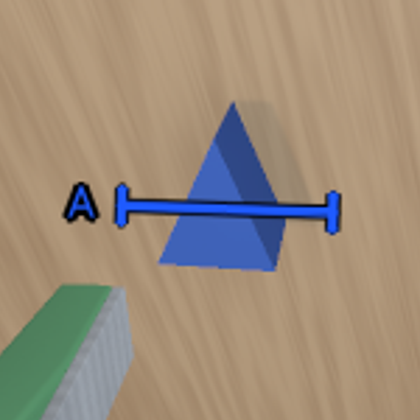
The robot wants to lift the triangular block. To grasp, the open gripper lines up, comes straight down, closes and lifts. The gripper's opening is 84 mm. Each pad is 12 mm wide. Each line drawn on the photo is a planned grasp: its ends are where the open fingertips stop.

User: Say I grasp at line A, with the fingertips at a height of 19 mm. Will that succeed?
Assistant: Yes.
